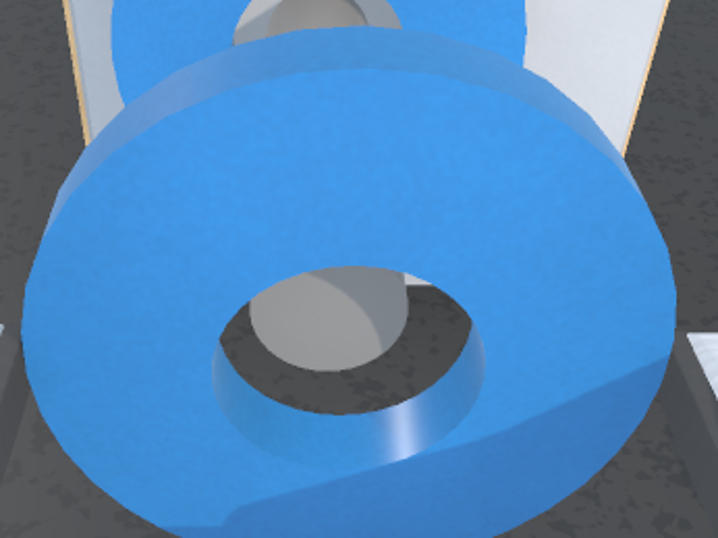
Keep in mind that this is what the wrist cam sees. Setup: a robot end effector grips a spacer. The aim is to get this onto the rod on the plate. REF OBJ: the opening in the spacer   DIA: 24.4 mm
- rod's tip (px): (329, 312)
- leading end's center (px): (344, 324)
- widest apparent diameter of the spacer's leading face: 611 px
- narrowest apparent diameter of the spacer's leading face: 485 px
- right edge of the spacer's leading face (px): (644, 307)
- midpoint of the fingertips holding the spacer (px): (347, 346)
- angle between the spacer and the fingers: 0 deg
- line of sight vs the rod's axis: 38 deg
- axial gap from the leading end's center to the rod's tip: 0 mm
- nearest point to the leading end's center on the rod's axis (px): (329, 314)
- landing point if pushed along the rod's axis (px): (344, 322)

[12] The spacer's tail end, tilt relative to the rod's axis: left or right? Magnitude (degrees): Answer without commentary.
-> 0 deg

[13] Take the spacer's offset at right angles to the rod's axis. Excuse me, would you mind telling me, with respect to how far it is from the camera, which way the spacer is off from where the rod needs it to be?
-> Too far from the camera

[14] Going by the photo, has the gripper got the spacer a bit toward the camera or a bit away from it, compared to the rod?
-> A bit away from the camera, 1 mm.
